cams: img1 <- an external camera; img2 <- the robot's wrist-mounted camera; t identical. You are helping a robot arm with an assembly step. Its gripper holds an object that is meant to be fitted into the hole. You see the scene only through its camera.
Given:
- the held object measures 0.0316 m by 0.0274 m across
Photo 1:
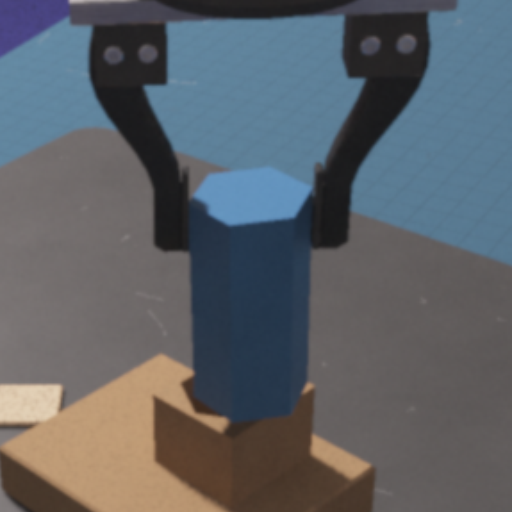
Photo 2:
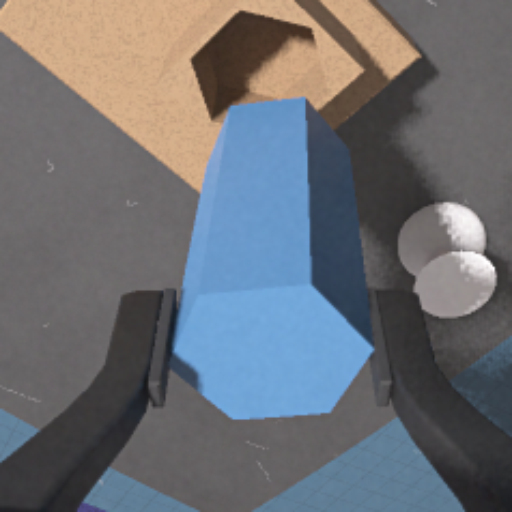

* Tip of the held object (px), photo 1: (250, 389)
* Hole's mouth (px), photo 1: (233, 390)
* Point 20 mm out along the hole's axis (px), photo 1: (234, 332)
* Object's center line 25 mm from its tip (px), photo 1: (250, 314)
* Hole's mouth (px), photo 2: (259, 75)
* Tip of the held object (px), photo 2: (277, 157)
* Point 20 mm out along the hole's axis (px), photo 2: (258, 113)
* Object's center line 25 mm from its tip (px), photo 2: (274, 222)
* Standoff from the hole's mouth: 10.7 mm
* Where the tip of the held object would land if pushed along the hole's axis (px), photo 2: (276, 135)
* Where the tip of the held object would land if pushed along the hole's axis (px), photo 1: (249, 420)
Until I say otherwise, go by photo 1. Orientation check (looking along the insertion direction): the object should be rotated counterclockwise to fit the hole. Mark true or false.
False
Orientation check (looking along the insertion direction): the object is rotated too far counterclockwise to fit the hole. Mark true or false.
True
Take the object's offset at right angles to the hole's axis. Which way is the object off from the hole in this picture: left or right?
right
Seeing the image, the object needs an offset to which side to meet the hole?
The left
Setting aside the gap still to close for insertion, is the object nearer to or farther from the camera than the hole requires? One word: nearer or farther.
nearer
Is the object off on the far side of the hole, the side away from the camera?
No
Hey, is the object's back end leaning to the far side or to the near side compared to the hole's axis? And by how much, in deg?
1° to the near side
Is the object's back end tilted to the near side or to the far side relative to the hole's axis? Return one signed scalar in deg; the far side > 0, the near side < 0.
-1
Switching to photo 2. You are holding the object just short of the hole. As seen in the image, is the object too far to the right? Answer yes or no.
Yes
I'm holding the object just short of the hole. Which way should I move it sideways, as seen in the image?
Left.
